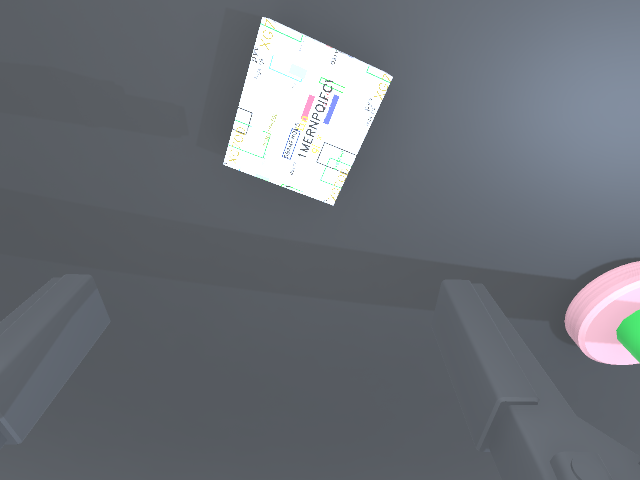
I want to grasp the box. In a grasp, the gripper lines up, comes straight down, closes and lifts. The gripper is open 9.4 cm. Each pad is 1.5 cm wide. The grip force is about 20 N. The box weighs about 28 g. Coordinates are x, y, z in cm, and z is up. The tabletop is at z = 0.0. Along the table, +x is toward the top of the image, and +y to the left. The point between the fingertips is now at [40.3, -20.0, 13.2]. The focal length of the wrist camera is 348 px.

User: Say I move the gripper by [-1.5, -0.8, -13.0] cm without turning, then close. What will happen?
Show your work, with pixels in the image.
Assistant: Open fingertips: [236, 180] and [387, 183]
Their height above the table: 0.2 cm
Way in: clear.
The fingers overlap it by 2.1 cm from their tips.
They meet a corner or a slope.
That's too steep for friction to hold.
Answer: It slips out as the fingers close.

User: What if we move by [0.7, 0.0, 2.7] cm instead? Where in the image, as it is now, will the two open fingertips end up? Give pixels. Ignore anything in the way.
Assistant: [20, 362] and [478, 369]

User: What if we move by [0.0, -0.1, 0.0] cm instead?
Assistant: [106, 298] and [439, 303]
